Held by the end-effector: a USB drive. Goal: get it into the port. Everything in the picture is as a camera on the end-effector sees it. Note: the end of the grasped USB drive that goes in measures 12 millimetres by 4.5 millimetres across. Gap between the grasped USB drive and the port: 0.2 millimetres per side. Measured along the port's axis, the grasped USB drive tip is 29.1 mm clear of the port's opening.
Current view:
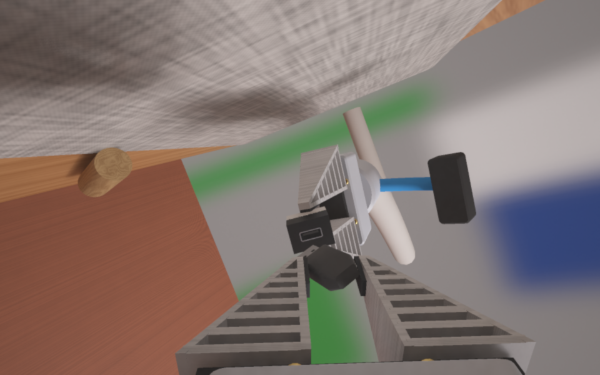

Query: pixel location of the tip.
(305, 254)

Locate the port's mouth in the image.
(311, 234)

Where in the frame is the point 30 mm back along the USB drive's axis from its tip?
(336, 270)

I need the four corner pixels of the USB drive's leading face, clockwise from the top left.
(294, 258), (313, 244), (316, 251), (298, 265)

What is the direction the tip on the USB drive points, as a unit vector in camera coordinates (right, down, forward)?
[-0.42, -0.04, 0.91]

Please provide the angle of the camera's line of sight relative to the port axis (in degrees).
17 degrees

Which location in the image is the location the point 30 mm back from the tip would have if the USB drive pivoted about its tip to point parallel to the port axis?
(309, 279)

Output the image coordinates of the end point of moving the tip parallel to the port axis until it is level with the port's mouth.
(303, 237)

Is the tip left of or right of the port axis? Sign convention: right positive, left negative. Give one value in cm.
-0.5

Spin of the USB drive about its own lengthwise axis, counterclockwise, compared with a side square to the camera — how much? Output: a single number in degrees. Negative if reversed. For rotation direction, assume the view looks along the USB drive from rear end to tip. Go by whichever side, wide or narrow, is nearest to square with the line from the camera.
-30

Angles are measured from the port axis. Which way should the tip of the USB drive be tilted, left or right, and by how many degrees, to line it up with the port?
Right, 24 degrees

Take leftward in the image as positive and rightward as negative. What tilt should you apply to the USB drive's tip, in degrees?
-24°

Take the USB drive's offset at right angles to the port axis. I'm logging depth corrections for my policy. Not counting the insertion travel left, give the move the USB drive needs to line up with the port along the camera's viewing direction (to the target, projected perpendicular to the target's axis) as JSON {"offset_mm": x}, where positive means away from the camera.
{"offset_mm": -1}

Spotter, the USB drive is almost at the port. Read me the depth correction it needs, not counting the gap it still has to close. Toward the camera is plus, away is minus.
+1 mm

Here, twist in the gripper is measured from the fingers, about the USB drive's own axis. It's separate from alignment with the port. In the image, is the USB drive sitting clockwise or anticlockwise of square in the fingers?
anticlockwise

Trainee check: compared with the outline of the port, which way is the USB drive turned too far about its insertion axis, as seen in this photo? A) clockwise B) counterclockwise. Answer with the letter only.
B

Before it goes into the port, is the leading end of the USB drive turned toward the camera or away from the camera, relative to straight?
away
